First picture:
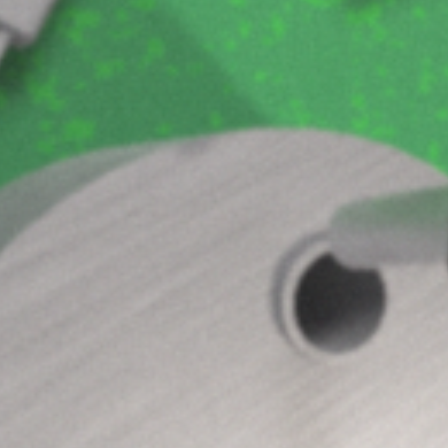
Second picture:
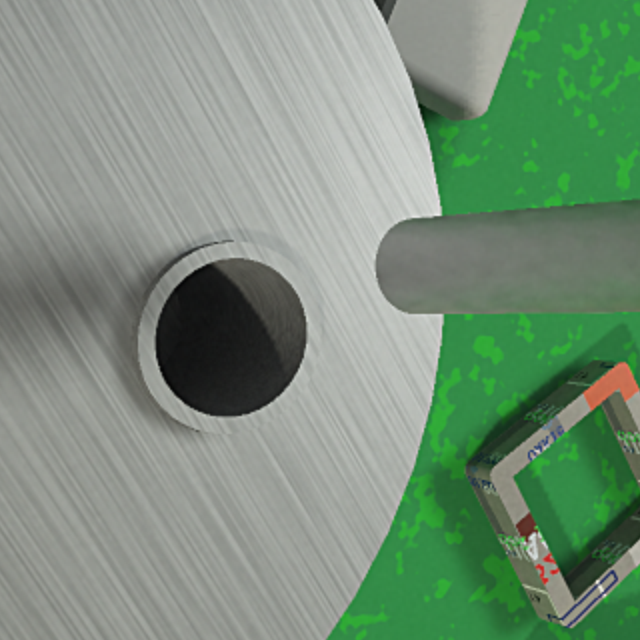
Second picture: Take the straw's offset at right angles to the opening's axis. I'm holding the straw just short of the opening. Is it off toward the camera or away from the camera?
It's off away from the camera.

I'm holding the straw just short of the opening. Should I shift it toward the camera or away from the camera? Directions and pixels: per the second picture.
I should shift it toward the camera.

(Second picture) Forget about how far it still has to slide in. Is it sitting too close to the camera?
No

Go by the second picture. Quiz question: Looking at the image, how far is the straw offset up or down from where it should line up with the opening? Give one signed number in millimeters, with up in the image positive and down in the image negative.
+7.8 mm

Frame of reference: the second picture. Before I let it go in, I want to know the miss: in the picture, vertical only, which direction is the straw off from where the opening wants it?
Up

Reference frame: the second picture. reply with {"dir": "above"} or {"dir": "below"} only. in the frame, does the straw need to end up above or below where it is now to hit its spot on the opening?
{"dir": "below"}

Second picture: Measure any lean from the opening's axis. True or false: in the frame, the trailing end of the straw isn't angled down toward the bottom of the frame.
True

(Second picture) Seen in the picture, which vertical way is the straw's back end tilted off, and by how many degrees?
Up, 3°

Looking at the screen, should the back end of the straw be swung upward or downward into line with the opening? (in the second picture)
downward

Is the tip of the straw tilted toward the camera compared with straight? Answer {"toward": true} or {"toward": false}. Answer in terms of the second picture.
{"toward": true}
